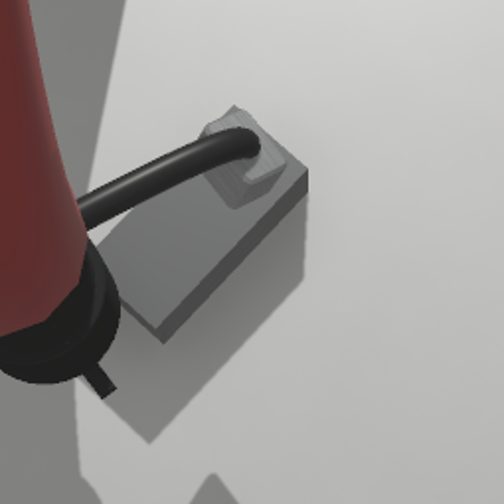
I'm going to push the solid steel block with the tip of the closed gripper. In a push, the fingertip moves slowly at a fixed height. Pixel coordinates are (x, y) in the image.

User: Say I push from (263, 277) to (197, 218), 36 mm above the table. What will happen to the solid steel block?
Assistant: It slides along with almost no turn.
